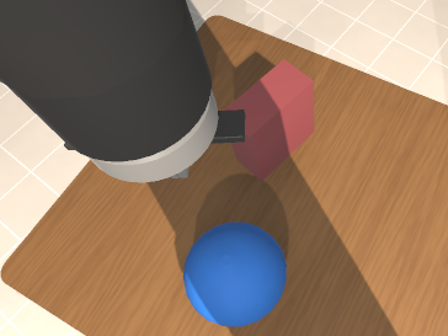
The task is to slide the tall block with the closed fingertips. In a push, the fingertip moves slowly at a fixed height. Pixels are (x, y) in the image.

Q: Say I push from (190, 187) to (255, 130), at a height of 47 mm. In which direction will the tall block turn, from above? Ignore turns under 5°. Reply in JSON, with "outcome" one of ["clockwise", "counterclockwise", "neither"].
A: {"outcome": "neither"}
